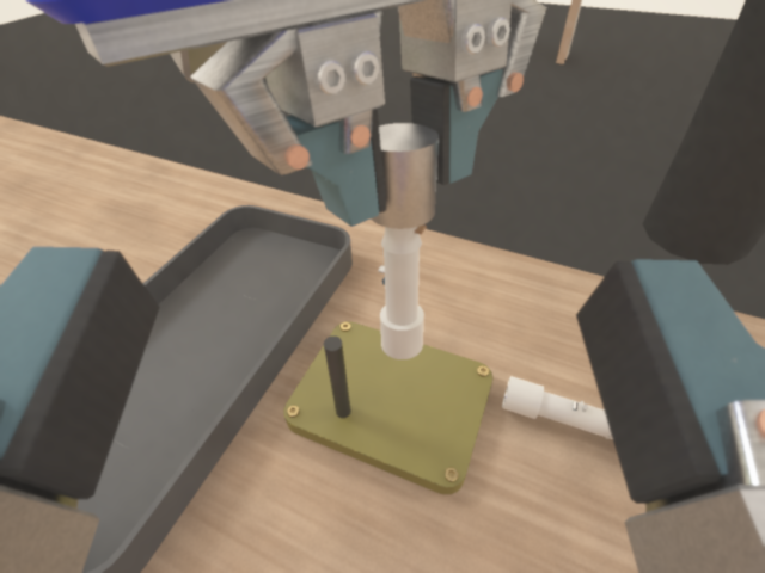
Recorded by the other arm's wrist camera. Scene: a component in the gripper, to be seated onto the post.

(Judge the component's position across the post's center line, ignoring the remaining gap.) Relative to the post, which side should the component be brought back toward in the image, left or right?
Left
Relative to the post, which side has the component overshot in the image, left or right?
Right
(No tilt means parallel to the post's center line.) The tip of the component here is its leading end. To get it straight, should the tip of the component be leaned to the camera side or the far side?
Lean it 5.5° to the far side.
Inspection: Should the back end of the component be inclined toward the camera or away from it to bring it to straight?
The back end should be inclined 5.5° toward the camera.
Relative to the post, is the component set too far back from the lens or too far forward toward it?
Too far forward toward the lens, 3.4 mm.
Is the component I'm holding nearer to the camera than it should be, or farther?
It's nearer than it should be.
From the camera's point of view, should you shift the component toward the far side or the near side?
The far side
